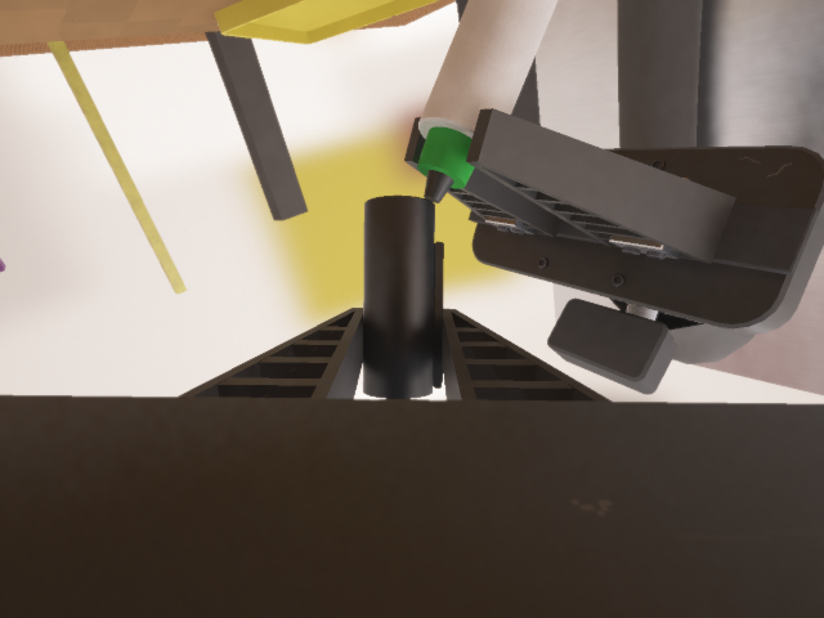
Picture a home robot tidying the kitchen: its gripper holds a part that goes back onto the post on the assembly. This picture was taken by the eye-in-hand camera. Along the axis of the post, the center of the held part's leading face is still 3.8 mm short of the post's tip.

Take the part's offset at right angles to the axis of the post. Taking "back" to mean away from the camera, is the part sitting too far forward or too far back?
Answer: too far back
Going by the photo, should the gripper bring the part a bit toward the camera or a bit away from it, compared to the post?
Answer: A bit toward the camera, 4.7 mm.
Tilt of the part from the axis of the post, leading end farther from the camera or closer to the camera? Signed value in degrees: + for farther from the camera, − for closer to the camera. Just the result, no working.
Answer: +3
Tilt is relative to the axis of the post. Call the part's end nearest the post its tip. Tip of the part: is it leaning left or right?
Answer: Left.
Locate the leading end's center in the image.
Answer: (399, 204)
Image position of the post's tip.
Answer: (431, 199)
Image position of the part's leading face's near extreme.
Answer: (401, 195)
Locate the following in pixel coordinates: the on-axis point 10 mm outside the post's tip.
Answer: (417, 233)
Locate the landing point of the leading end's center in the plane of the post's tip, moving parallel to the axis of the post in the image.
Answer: (404, 192)
